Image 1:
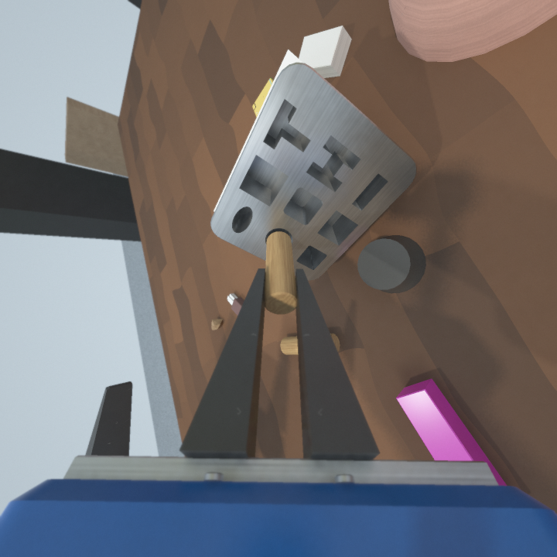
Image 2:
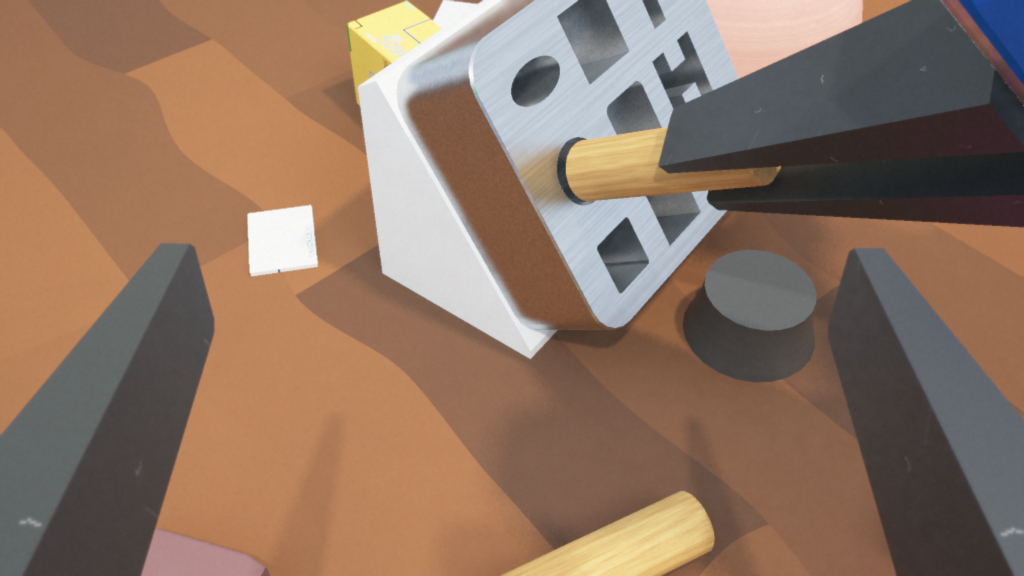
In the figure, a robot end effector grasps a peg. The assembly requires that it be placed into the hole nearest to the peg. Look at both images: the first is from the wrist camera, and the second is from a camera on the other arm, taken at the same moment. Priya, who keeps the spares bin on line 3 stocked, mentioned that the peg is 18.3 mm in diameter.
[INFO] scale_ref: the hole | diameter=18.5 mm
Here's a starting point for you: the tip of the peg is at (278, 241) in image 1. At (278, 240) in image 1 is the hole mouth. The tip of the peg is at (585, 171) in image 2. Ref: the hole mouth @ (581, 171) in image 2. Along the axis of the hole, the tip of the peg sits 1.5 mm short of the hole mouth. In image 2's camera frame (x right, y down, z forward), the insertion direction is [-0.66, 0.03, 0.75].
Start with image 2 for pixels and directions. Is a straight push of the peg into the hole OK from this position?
Yes. It's lined up and straight, so slide it straight in.
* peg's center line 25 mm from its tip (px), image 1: (279, 262)
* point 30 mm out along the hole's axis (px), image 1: (278, 264)
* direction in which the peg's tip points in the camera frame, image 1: [-0.02, -0.67, 0.74]
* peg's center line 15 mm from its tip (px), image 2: (623, 166)
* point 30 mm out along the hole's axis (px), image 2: (658, 158)
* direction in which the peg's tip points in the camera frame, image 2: [-0.67, 0.00, 0.74]
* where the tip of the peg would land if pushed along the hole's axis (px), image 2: (581, 171)
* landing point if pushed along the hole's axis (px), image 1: (278, 240)
